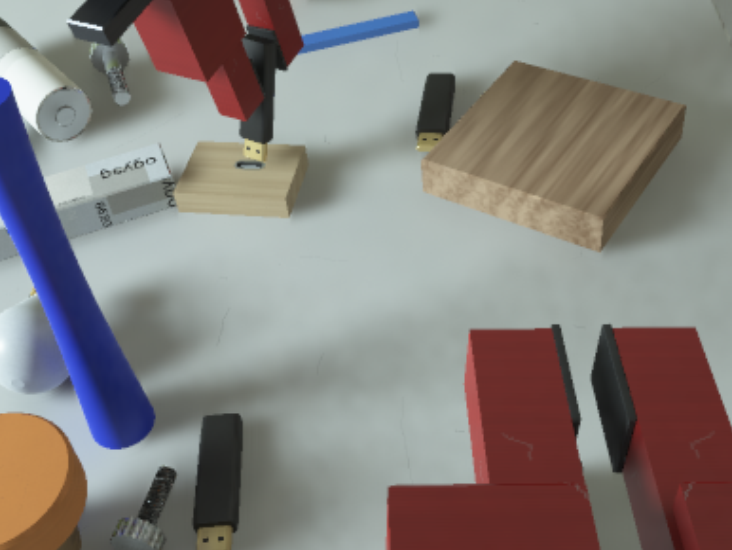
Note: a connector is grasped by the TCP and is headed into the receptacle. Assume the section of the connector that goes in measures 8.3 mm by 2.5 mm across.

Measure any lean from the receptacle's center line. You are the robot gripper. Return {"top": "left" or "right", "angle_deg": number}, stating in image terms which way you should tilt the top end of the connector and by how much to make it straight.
{"top": "left", "angle_deg": 13}
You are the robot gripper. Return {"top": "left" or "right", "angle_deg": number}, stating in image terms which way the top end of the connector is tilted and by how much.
{"top": "right", "angle_deg": 13}
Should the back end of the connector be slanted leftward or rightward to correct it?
It should be slanted leftward.
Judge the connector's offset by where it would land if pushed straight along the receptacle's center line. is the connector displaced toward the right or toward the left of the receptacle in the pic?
toward the right
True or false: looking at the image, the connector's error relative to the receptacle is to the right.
True
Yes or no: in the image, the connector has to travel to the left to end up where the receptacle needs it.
Yes
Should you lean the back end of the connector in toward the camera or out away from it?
toward
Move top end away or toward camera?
toward
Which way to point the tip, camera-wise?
Away from the camera.
